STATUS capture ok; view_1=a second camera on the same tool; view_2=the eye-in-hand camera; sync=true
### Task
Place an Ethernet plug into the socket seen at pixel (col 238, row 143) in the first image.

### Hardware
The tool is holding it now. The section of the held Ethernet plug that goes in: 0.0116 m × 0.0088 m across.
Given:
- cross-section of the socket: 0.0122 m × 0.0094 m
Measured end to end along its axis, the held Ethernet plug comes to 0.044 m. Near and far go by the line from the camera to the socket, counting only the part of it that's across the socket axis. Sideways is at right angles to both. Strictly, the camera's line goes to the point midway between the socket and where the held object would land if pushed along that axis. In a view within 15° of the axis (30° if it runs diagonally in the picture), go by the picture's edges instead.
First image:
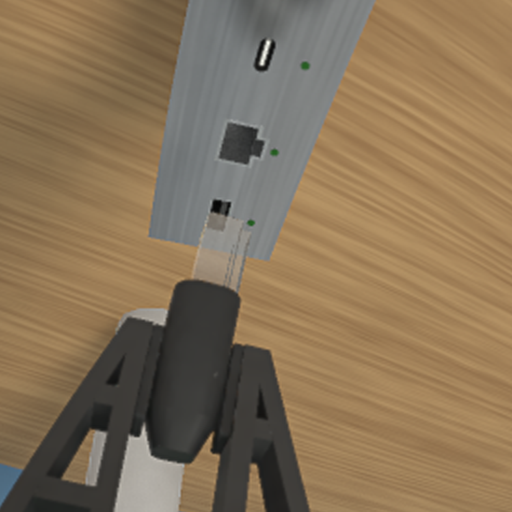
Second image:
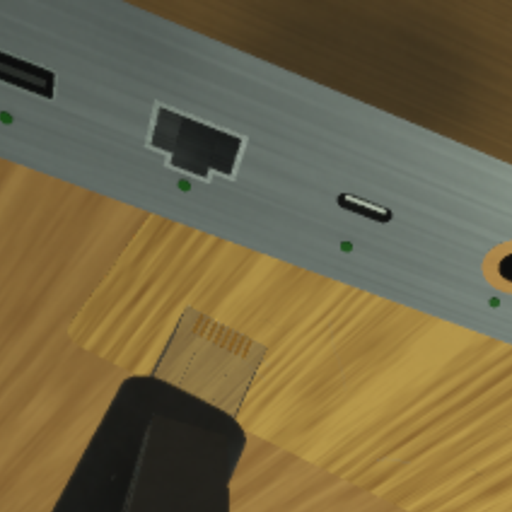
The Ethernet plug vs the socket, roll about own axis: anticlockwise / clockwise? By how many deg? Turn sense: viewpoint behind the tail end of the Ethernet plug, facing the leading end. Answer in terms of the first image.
clockwise, 3°
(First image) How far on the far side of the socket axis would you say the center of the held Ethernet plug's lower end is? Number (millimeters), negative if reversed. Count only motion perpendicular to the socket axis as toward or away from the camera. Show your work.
The first image: leading end at (221, 229), socket at (238, 143)
The second image: leading end at (221, 340), socket at (196, 142)
Let g be the gap along the axis, d the offset away from the first image's camera, and s the offset to the right in the first image
s ≈ 0.0 mm
In the first image it looks 16.7 mm out along the axis: 0.7 g + 0.72 d = 16.7
In the second image it looks 10.1 mm across the axis (right is positive): -1.0 d + 0.07 s = 10.1
Solving: g = 34.2 mm, d = -10.1 mm
Answer: -10.1
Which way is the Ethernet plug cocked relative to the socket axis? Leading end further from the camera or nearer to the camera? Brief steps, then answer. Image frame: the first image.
If it were straight, the Ethernet plug would be seen about 51° from end-on
It's seen about 60° from end-on
Its tail end leans 60 - 51 = 9° further from the camera, so its leading end points nearer to the camera
Answer: nearer
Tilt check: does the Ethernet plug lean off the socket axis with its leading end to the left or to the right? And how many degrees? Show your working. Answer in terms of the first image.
Leading end at (221, 229)
30 mm back along its center line: (188, 377)
If it were straight, that would be at (197, 367)
The difference has a component of 8.1 px to the left
At about 5.76 px/mm, that's 8.1 / 5.76 = 1.4 mm
Its tail end leans asin(1.4 / 30) = 3° that way, so its leading end points to the right
Answer: right, 3°
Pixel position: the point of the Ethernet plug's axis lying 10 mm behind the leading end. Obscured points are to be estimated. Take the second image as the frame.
(195, 392)
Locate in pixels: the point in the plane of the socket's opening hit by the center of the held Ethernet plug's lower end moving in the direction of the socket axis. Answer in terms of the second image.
(263, 164)
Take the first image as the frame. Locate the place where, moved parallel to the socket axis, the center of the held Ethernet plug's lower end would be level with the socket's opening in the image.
(244, 111)
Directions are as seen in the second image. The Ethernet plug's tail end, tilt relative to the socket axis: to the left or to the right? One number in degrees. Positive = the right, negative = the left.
-9
